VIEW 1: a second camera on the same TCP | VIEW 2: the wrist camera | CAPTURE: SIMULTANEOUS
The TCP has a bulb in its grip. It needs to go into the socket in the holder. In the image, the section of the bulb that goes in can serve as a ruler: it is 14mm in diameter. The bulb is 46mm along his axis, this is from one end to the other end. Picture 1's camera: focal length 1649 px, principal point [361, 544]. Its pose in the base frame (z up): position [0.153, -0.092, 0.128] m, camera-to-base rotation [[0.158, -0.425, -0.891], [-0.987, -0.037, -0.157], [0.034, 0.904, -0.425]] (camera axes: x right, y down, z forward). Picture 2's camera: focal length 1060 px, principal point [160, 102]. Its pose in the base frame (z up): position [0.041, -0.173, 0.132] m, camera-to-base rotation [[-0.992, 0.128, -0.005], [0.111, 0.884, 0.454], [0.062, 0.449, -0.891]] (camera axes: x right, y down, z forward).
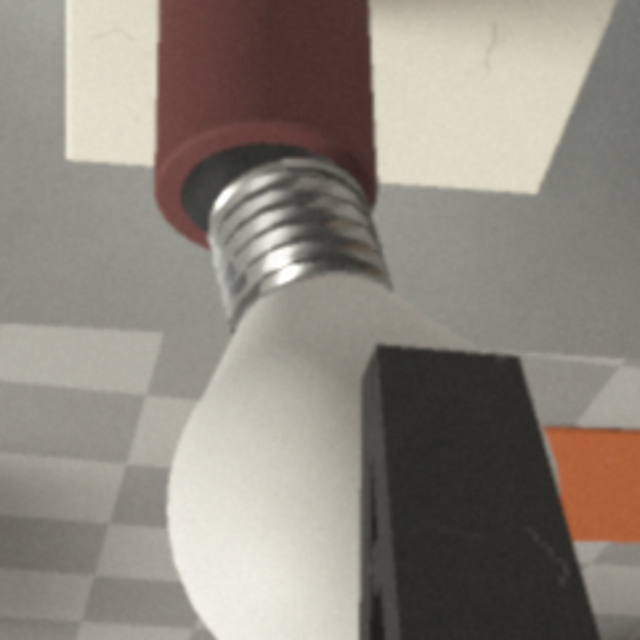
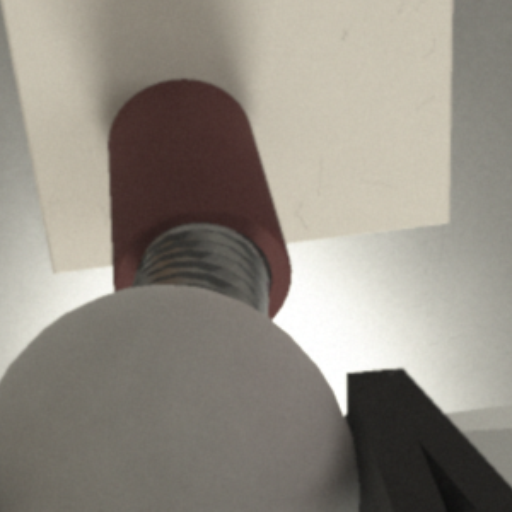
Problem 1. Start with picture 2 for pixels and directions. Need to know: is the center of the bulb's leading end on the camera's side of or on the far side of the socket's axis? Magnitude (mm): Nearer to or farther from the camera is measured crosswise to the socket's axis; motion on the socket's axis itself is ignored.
camera's side, 2 mm
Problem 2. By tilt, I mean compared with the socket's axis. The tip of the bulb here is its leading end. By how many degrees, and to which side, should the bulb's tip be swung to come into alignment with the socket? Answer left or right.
10 degrees, left
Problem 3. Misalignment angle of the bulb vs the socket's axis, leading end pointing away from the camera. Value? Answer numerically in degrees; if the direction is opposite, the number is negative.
9
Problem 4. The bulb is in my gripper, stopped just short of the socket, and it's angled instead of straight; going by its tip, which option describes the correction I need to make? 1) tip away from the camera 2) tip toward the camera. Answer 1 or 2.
2
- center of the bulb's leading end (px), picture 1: [286, 214]
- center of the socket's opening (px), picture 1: [266, 198]
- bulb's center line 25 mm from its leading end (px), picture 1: [347, 443]
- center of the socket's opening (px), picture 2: [203, 283]
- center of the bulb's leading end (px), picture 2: [203, 280]
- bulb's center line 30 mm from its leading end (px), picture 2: [166, 469]
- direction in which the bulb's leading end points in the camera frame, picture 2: [0.13, -0.33, 0.94]
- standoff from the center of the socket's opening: 2 mm
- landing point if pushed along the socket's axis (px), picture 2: [201, 270]
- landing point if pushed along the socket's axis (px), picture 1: [286, 199]
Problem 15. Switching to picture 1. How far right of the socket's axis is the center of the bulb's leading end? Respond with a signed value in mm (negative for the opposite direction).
2
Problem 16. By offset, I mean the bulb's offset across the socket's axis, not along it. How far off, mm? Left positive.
-2 mm
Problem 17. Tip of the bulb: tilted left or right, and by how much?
Left by 10°
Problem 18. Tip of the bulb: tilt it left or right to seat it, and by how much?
Right by 10°
